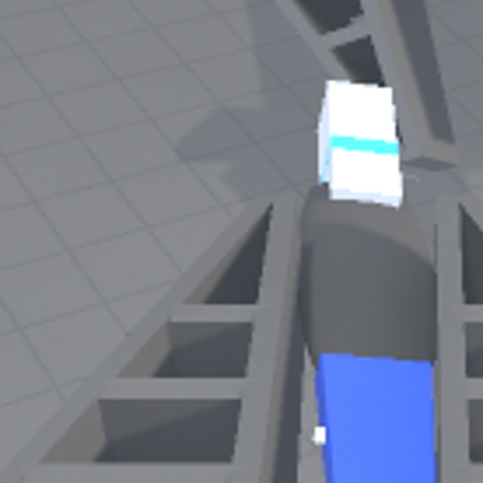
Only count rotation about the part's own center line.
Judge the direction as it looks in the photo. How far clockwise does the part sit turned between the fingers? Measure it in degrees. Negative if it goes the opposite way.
11.8

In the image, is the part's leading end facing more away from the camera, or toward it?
Away
